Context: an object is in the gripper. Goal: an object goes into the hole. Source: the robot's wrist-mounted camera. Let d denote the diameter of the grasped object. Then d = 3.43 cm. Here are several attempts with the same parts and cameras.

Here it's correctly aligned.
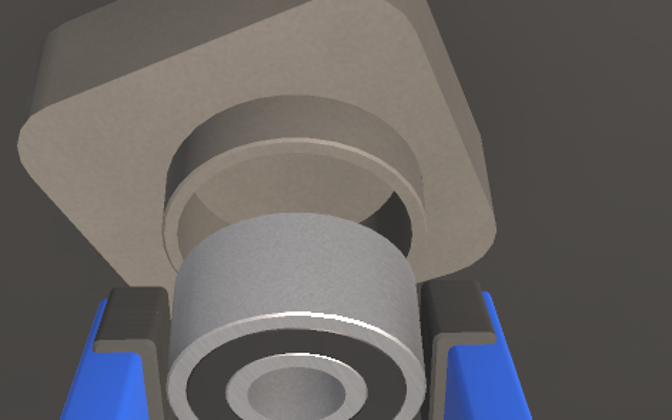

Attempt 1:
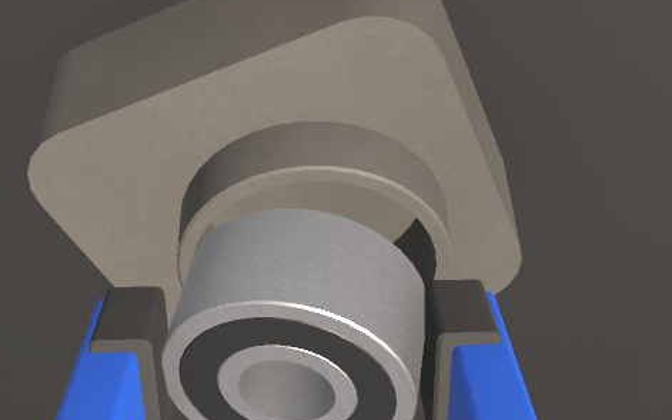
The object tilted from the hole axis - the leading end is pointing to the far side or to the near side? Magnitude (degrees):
far side, 2 degrees
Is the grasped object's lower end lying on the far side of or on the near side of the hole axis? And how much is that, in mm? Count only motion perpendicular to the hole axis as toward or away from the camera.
far side, 2 mm
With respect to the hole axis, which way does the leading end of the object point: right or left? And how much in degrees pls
right, 10 degrees
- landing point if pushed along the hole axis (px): (306,280)
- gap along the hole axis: 4 mm

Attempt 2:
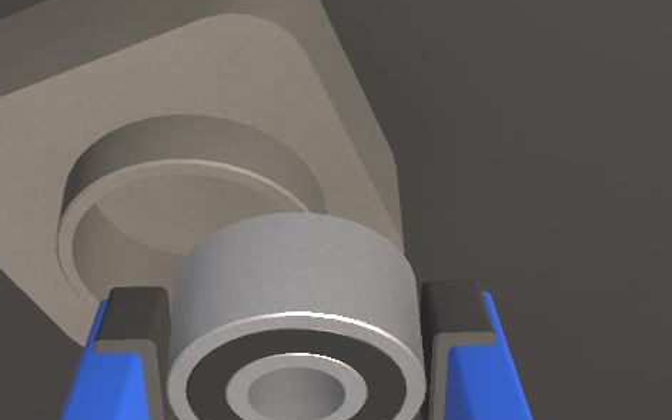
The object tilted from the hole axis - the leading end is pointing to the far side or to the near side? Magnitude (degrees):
0 degrees
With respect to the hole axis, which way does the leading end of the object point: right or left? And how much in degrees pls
0 degrees
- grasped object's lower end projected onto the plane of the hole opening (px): (295,261)
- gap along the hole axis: 7 mm

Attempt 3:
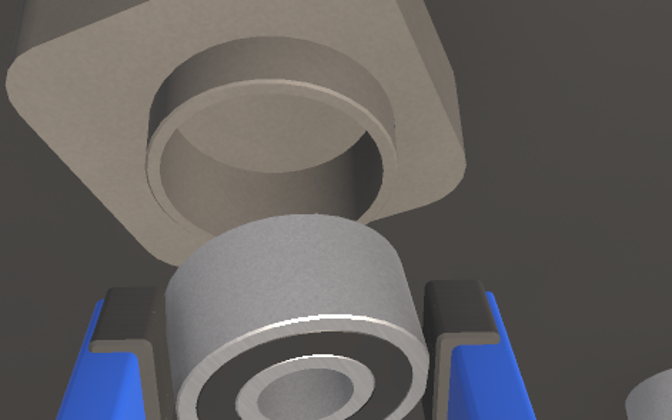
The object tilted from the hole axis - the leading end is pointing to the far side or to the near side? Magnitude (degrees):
far side, 3 degrees
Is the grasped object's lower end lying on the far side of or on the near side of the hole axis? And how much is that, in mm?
near side, 2 mm
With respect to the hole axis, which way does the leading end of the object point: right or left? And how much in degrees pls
left, 9 degrees
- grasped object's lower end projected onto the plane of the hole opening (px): (284,168)
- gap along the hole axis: 24 mm

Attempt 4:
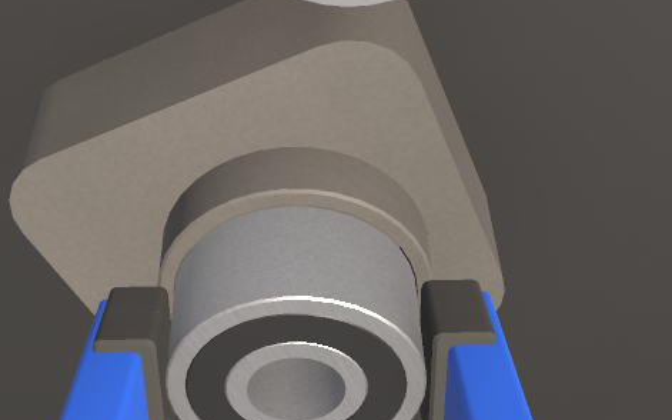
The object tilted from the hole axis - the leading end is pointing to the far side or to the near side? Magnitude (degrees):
0 degrees
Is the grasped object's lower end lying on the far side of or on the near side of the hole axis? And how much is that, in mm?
0 mm
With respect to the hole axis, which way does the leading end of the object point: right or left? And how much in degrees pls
0 degrees
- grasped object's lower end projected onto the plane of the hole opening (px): (295,299)
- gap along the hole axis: 0 mm

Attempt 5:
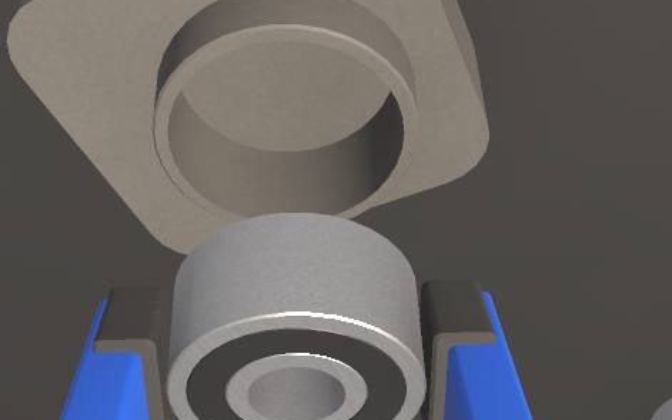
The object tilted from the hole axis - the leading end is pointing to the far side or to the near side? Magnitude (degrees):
0 degrees
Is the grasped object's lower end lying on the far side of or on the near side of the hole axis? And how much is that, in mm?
far side, 9 mm
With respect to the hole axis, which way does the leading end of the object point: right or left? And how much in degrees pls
0 degrees
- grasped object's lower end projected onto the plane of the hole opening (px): (294,187)
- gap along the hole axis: 22 mm

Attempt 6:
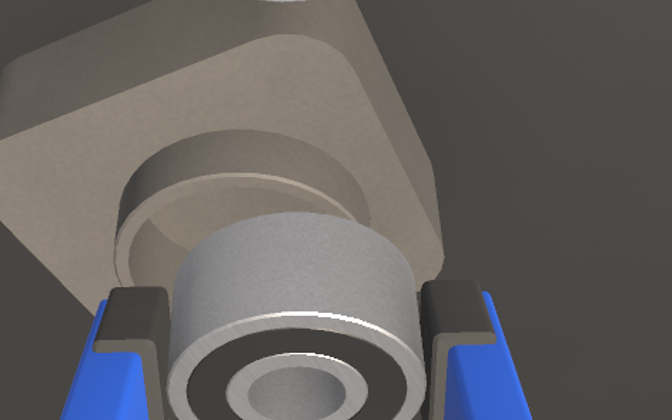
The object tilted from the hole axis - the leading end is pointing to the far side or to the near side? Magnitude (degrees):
0 degrees
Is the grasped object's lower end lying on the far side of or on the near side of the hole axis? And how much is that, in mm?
near side, 6 mm
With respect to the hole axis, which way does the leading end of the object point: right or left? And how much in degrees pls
left, 1 degree
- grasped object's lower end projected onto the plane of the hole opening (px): (294,245)
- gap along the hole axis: 10 mm
